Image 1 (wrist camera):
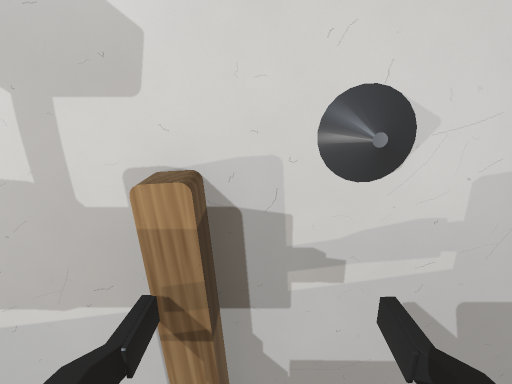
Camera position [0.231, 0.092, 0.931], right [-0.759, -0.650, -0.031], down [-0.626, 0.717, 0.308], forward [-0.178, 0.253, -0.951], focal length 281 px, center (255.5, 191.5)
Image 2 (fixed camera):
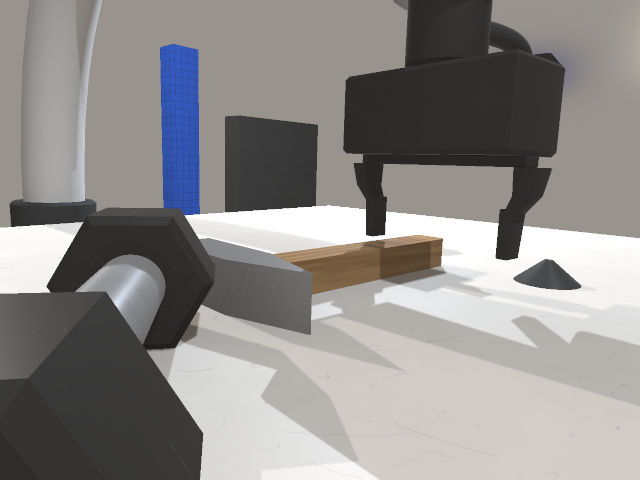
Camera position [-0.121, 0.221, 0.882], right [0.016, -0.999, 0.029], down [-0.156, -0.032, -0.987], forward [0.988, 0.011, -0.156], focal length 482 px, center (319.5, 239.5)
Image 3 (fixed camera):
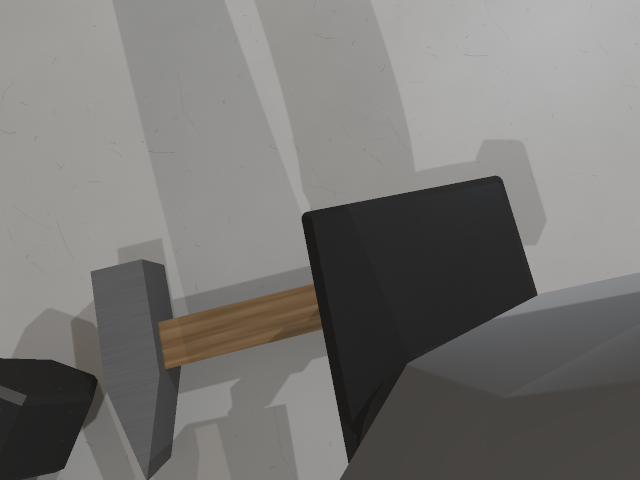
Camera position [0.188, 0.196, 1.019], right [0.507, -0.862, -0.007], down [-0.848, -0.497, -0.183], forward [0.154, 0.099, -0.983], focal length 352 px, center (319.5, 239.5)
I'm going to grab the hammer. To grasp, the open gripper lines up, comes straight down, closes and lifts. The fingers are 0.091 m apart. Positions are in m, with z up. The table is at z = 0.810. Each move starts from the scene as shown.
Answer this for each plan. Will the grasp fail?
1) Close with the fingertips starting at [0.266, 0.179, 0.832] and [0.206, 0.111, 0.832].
Yes.
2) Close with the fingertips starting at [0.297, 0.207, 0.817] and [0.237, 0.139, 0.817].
Yes.
